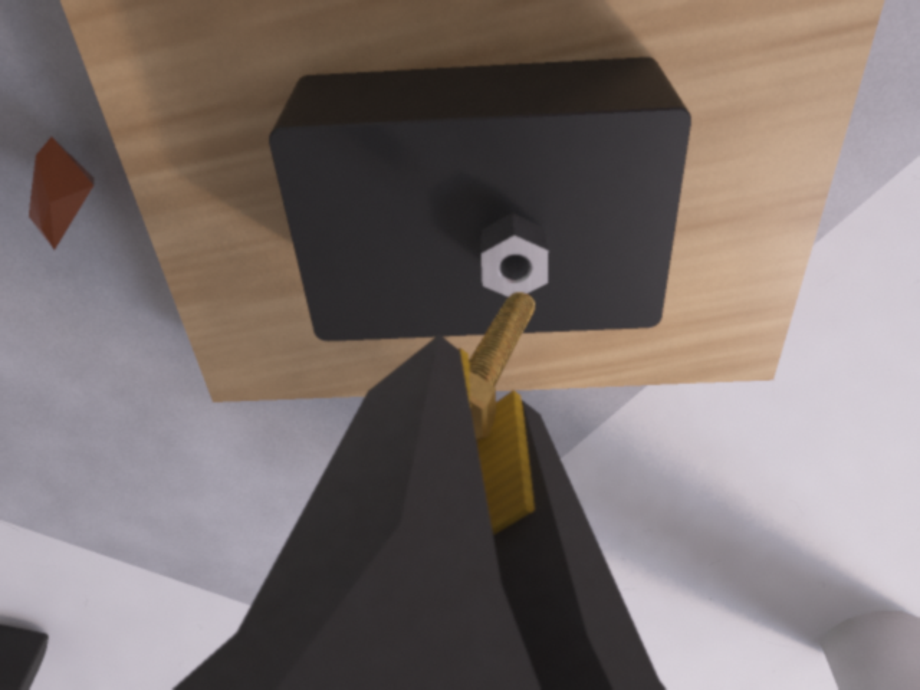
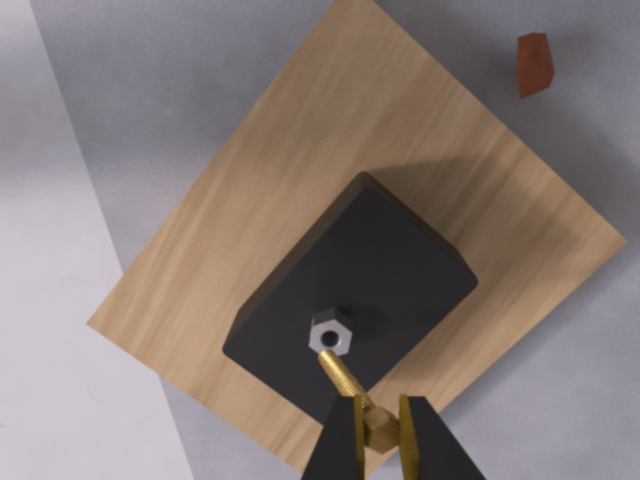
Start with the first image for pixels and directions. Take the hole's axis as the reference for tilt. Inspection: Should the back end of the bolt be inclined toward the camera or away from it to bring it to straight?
The back end should be inclined 15° away from the camera.
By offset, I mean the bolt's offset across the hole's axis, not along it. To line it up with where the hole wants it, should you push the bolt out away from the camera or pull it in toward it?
Pull in
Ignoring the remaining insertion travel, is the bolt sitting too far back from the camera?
Yes.
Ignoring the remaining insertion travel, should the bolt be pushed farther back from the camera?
No.
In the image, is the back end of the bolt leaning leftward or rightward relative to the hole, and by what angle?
Leftward, 15°
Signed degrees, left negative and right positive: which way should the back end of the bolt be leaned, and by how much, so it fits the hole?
+15°
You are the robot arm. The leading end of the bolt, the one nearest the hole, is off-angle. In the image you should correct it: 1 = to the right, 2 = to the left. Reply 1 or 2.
2
